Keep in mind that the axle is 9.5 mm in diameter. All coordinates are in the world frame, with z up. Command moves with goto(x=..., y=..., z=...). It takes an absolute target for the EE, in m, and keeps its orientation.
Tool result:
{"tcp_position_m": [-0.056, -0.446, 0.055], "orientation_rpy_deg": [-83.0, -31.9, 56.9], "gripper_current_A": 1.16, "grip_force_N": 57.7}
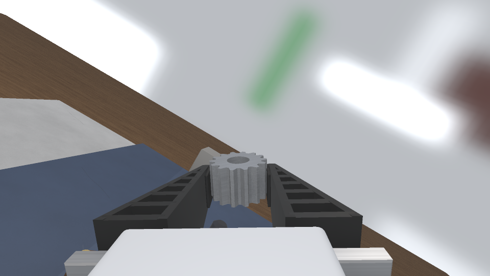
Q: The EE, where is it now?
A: [-0.056, -0.446, 0.055]

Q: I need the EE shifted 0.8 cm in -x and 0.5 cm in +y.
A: goto(x=-0.064, y=-0.441, z=0.055)
